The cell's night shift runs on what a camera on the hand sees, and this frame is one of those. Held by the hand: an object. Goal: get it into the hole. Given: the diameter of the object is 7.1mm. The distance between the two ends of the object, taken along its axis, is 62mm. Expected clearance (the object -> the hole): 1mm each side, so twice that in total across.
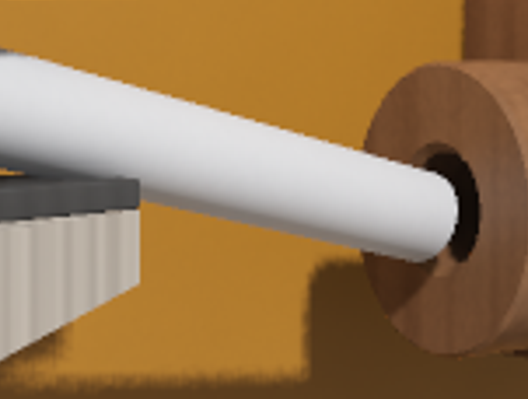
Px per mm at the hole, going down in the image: 12.6
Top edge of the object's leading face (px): [428, 179]
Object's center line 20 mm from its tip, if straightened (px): [196, 233]
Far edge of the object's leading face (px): [396, 217]
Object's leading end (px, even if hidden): [425, 218]
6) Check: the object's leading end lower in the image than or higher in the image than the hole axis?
Lower
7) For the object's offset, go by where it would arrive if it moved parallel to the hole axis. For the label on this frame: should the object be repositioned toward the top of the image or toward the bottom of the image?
Top
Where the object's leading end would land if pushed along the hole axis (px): [437, 217]
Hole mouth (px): [438, 209]
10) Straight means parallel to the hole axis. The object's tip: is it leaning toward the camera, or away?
away
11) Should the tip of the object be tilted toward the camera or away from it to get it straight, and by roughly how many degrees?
Toward the camera, 14°
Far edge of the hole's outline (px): [404, 211]
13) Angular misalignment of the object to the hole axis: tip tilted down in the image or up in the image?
Down
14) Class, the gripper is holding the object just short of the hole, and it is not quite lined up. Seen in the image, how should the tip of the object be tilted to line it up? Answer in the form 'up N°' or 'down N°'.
up 12°
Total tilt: 18°
